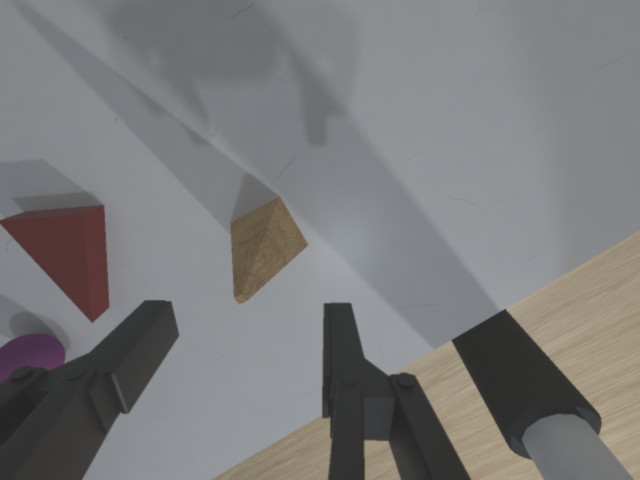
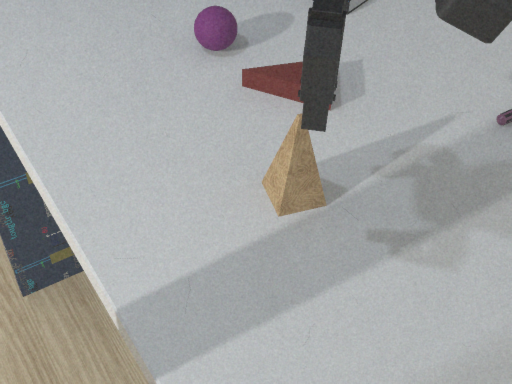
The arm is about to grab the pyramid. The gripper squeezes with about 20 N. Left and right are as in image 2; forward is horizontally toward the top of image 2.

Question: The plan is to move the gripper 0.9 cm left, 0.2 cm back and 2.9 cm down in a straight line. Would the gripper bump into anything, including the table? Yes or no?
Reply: No
